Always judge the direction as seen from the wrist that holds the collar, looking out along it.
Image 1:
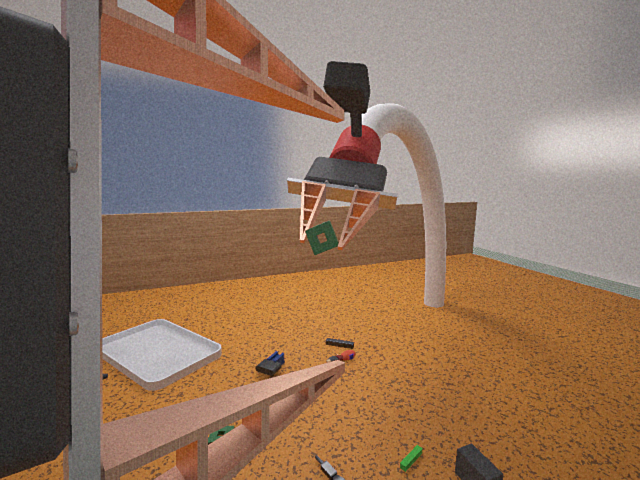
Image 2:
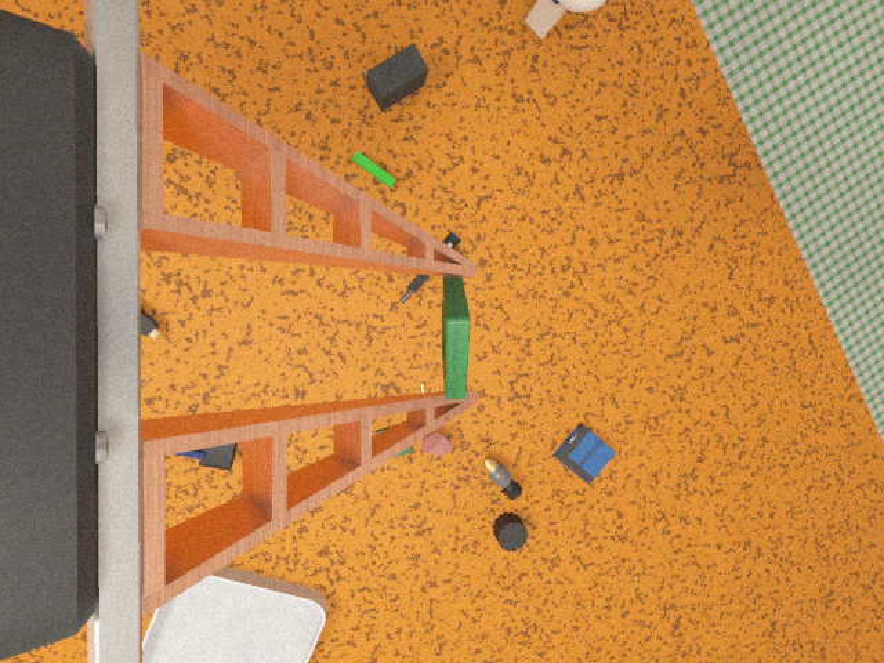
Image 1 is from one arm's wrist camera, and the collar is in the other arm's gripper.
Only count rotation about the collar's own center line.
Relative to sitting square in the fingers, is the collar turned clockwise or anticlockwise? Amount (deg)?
31.6 deg clockwise
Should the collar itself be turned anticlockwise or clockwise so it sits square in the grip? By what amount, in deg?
31.6 deg anticlockwise
